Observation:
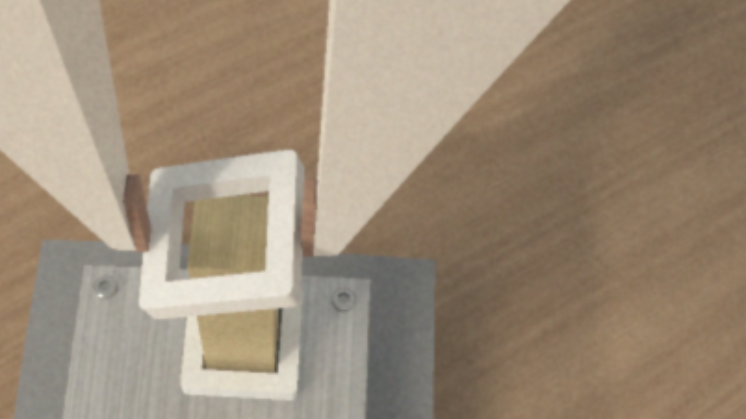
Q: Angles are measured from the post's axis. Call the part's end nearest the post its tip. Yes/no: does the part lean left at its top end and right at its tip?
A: yes
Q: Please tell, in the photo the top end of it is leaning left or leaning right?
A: left
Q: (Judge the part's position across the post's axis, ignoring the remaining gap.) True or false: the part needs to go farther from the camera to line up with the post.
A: True
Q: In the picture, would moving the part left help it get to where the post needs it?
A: No
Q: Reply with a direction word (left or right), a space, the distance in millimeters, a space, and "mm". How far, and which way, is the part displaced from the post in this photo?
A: left 0.9 mm
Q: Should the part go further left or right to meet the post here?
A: right
